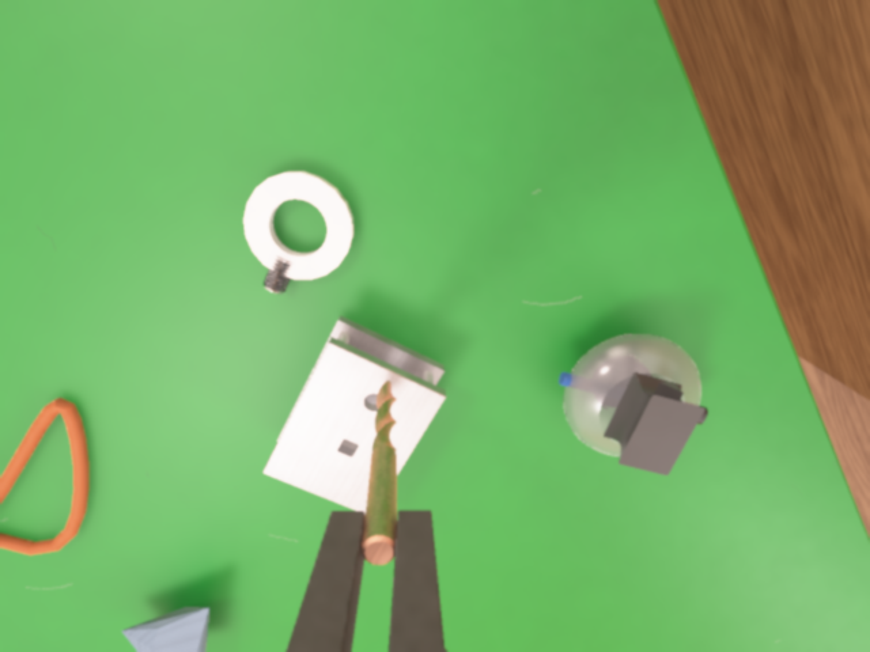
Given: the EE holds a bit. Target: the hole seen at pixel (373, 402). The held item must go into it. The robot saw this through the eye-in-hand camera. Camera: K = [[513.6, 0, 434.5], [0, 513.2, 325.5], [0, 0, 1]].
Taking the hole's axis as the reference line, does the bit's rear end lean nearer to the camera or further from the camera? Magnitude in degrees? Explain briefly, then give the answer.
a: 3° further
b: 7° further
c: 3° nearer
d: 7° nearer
Leading end at [387, 389]
50 mm back along its center line: [384, 453]
If it were straight, that would be at [375, 469]
The difference has a component of 16.3 px nearer to the camera
At about 2.75 px/mm, that's 16.3 / 2.75 = 5.9 mm
Its rear end leans asin(5.9 / 50) = 7° that way, so its leading end points further from the camera
Final answer: d
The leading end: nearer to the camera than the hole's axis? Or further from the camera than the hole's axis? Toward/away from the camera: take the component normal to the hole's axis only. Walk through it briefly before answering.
Leading end at [387, 389], hole at [373, 402]
Gap along the axis ≈ 2.8 mm
Pushed straight in, it lands at [387, 385]
Its miss has a component of 18.9 px nearer to the camera
Scale that way ≈ 2.18 px/mm
Offset = 18.9 / 2.18 = 8.7 mm
Final answer: Nearer
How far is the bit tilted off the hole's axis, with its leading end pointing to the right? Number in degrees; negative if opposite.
-2
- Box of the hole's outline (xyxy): [363, 393, 384, 411]
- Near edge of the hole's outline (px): [375, 393]
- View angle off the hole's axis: 31°
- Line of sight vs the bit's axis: 22°
